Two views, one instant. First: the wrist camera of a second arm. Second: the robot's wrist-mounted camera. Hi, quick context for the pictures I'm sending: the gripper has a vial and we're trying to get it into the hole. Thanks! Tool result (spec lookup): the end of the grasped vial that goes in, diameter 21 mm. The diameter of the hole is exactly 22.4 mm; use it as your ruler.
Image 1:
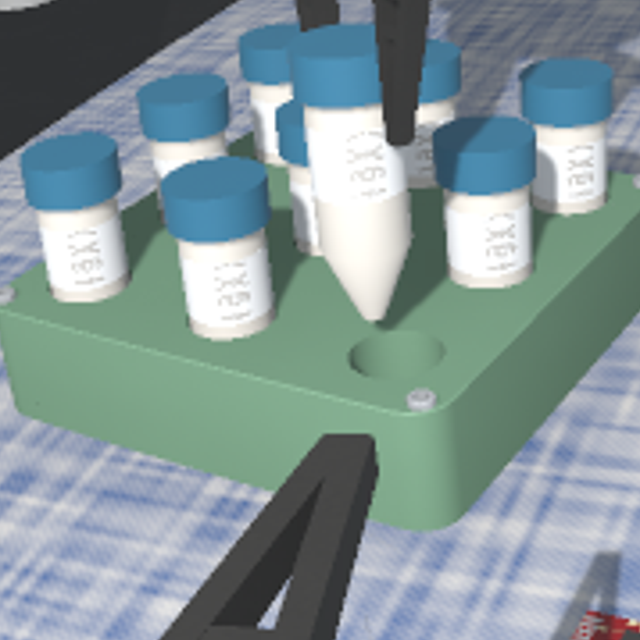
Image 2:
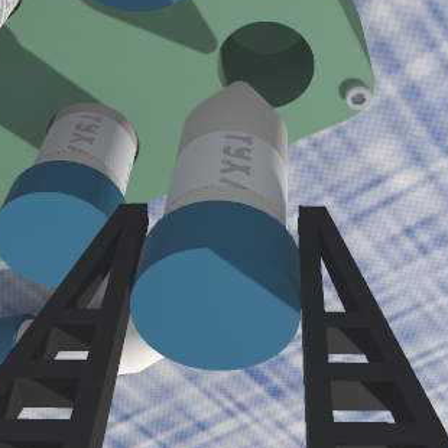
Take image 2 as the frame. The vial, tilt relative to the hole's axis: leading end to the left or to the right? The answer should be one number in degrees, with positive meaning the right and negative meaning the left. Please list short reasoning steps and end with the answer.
Leading end at x=240, y=91
50 mm back along its center line: x=223, y=242
If it were straight, that would be at x=229, y=241
The difference has a component of 5.6 px to the left
At about 6.11 px/mm, that's 5.6 / 6.11 = 0.9 mm
Its back end leans asin(0.9 / 50) = 1° that way, so its leading end points to the right
=> 1

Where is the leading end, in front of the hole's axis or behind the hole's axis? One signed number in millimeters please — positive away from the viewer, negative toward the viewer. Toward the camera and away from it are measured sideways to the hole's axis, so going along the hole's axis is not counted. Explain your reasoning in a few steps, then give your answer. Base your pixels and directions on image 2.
Image 2: leading end at x=240, y=91, hole at x=265, y=66
Image 1: leading end at x=373, y=315, hole at x=396, y=354
Let g be the gap along the axis, d the offset away from image 2's camera, and s the offset to the right in image 2
s ≈ -5.3 mm
In image 2 it looks 5.6 mm out along the axis: 0.46 g + 0.89 d + 0.03 s = 5.6
In image 1 it looks 9.3 mm out along the axis: 0.87 g - 0.23 d - 0.44 s = 9.3
Solving: g = 8.6 mm, d = 2.1 mm
=> 2.1
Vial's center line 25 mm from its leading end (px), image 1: x=362, y=215
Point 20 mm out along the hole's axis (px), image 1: x=389, y=276
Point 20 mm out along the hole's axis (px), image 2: x=264, y=111
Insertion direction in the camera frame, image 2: [0.00, -0.52, 0.85]
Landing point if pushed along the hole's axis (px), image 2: x=241, y=73
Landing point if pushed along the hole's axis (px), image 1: x=377, y=347

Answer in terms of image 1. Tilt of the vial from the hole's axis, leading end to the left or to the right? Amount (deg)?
1° right
